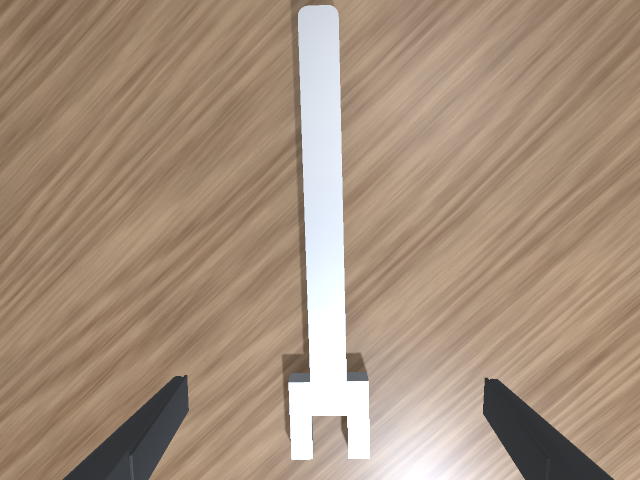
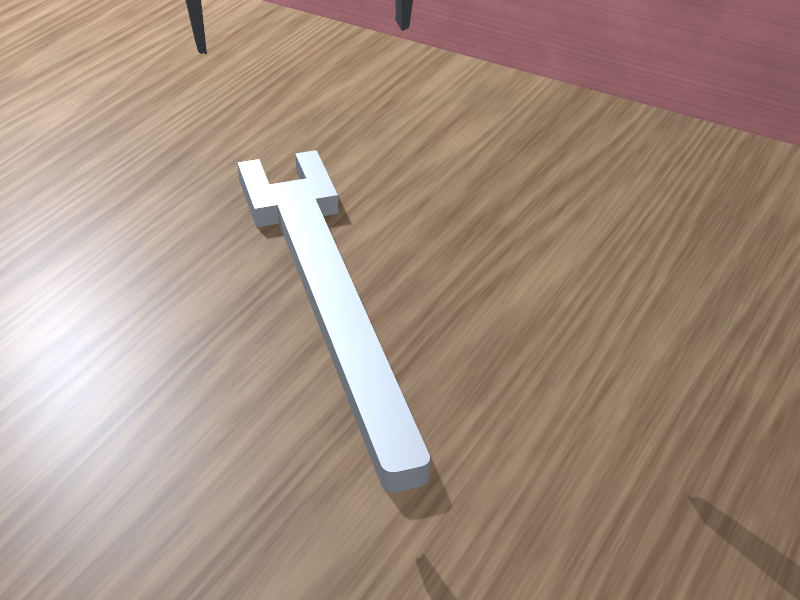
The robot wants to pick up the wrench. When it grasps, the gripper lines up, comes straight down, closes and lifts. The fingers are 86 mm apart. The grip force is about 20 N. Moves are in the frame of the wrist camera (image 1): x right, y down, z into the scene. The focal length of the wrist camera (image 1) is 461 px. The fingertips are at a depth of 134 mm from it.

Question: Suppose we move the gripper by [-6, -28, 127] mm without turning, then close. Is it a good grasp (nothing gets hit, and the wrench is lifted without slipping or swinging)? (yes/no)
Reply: yes

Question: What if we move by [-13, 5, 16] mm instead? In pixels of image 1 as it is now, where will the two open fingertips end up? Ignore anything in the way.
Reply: [162, 391] and [426, 393]

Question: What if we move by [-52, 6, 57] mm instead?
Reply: [102, 361] and [308, 363]

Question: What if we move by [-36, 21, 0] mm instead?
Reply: [65, 466] and [359, 469]

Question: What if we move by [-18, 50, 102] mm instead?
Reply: [209, 424] and [376, 426]

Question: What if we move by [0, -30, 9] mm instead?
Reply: [196, 286] and [473, 288]

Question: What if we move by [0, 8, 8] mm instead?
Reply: [195, 410] and [474, 412]
